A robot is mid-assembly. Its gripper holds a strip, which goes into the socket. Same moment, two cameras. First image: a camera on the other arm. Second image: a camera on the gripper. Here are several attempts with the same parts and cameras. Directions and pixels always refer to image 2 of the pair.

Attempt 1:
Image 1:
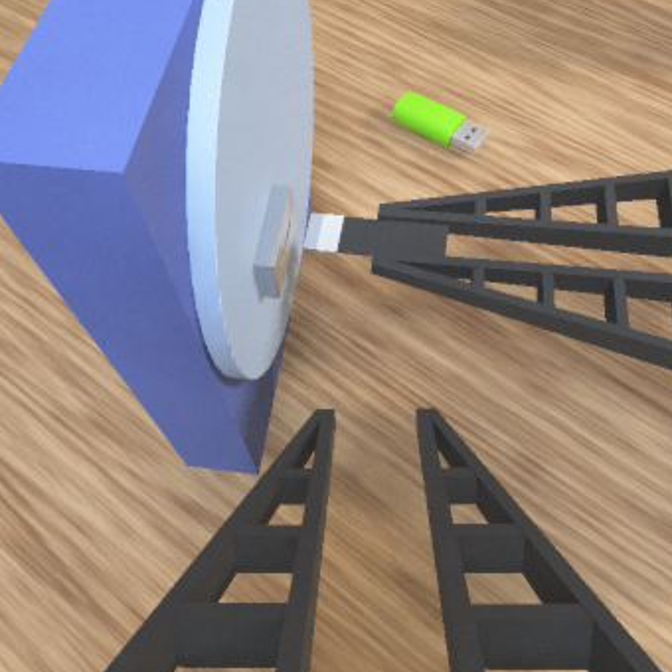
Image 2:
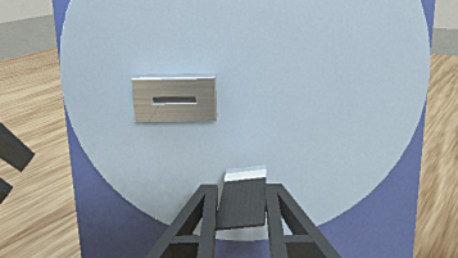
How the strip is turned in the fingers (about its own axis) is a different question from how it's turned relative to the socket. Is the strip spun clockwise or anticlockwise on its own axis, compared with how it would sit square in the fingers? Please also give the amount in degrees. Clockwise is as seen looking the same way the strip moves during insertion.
anticlockwise, 7 degrees

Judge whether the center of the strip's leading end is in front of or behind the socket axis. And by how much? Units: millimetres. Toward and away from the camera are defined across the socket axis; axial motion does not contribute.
behind, 18.5 mm
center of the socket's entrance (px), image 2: x=174, y=100
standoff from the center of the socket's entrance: 0.5 mm

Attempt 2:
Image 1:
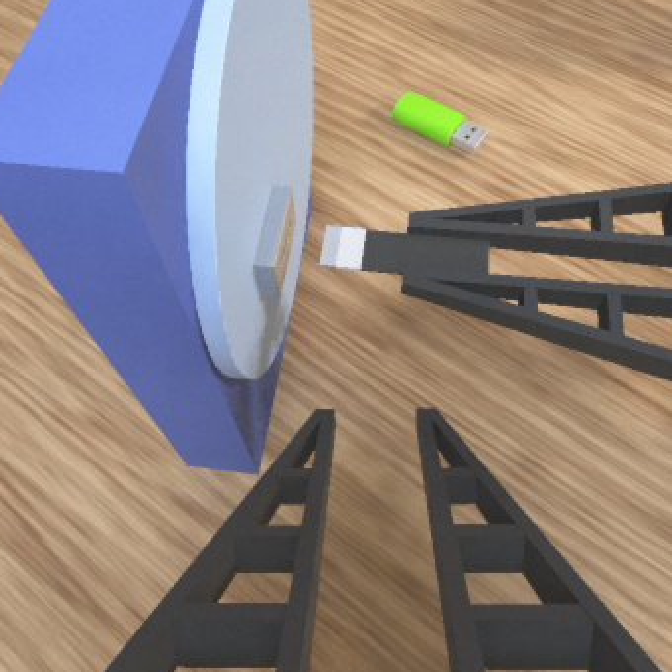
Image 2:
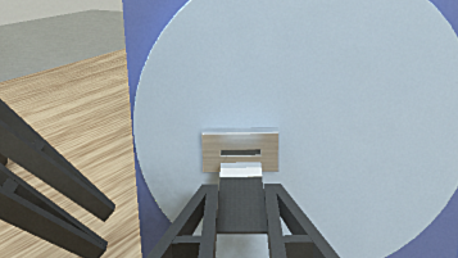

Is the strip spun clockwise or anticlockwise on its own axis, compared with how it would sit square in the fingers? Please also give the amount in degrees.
0 degrees

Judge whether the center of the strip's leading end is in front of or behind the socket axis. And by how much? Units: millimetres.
0.0 mm
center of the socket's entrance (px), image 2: x=240, y=152
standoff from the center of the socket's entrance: 9.3 mm

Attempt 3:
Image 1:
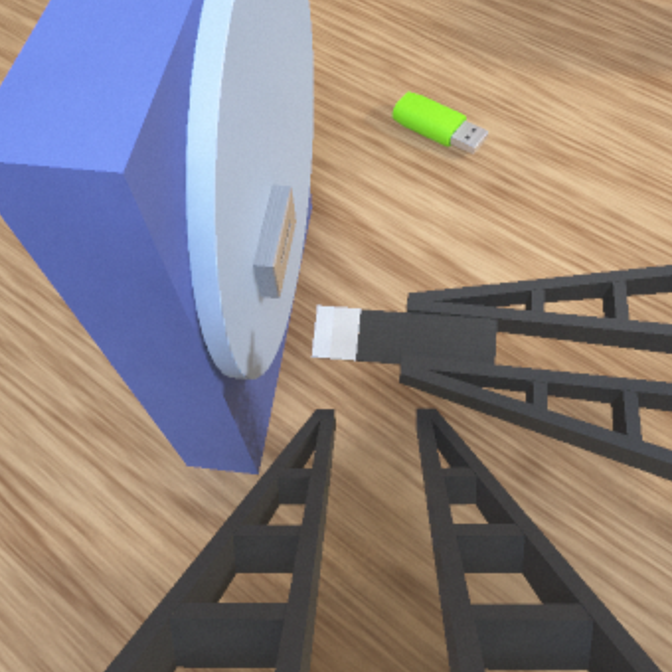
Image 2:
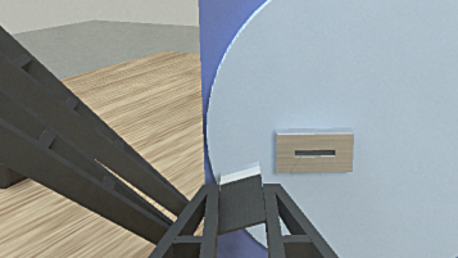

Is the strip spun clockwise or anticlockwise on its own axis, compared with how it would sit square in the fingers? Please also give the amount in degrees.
anticlockwise, 16 degrees
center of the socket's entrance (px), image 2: x=315, y=153
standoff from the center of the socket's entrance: 10.9 mm

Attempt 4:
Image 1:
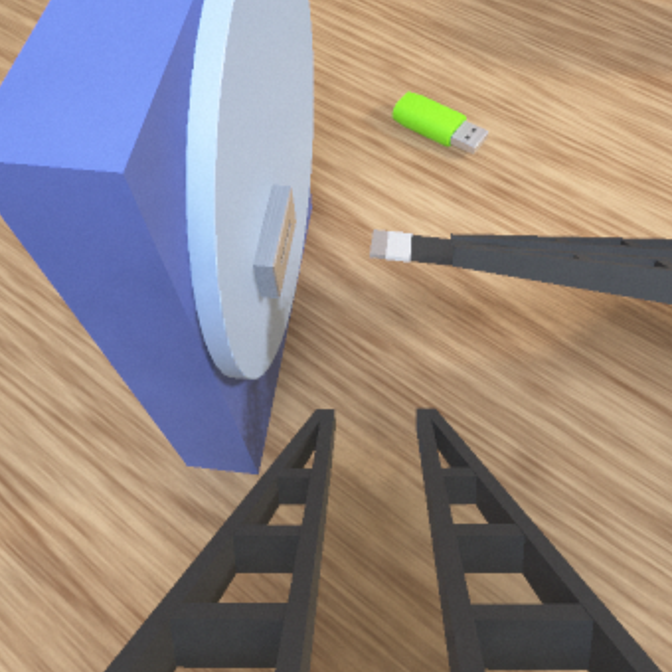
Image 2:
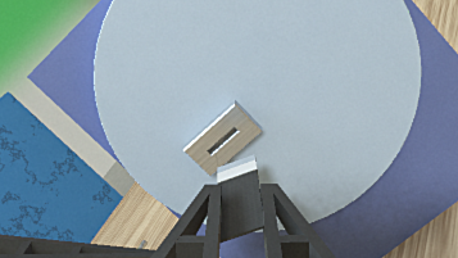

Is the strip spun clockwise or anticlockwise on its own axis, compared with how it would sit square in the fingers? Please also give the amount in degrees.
anticlockwise, 20 degrees

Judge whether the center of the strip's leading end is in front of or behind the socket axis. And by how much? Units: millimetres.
in front, 1.2 mm
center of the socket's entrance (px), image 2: x=222, y=141
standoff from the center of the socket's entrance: 21.0 mm

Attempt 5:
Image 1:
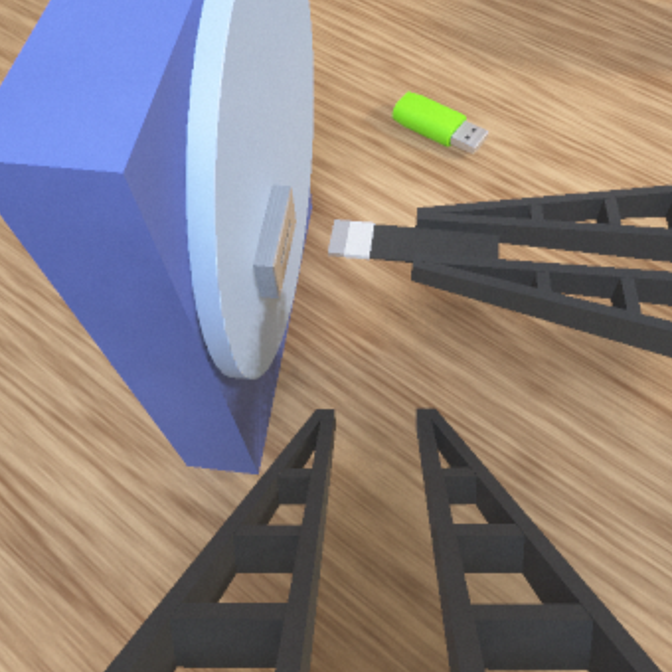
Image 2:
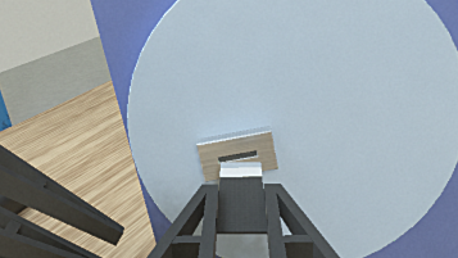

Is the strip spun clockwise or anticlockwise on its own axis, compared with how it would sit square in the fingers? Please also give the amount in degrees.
0 degrees

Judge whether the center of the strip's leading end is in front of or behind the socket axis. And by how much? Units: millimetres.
in front, 2.3 mm
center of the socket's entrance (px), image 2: x=237, y=157
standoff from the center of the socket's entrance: 11.2 mm

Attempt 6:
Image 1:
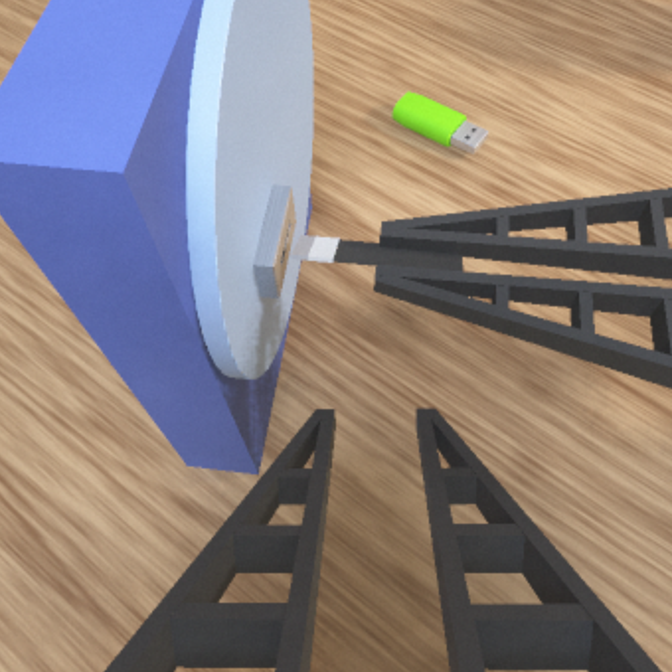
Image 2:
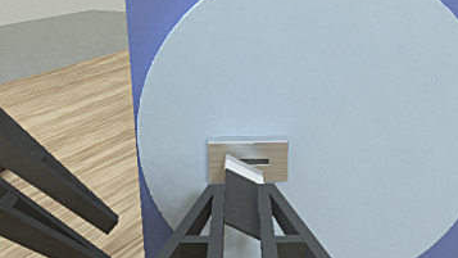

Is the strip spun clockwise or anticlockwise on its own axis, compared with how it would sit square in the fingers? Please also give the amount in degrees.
clockwise, 29 degrees

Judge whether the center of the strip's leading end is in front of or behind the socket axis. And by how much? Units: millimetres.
in front, 0.6 mm
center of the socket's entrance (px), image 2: x=248, y=162
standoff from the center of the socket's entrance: 2.8 mm
